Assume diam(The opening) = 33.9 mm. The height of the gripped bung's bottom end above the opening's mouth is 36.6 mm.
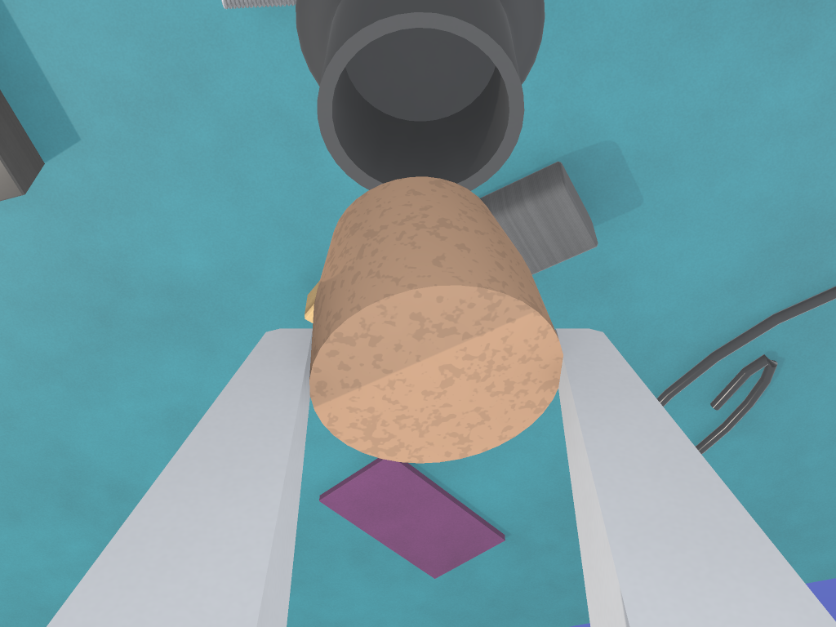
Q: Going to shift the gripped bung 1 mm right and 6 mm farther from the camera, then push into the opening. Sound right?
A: No. That move goes the wrong way. Tilt the gripped bung's back end 6° left and 4° closer to the camera, pivoting on its leading end. Move the gripped bung 1 mm right and 6 mm closer to the camera. Then slide it straight in.
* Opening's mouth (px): (420, 114)
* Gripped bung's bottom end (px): (414, 246)
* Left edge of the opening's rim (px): (332, 114)
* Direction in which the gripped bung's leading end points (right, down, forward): [-0.11, -0.67, 0.73]
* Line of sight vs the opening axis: 26°
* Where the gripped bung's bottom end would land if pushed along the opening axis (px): (415, 140)
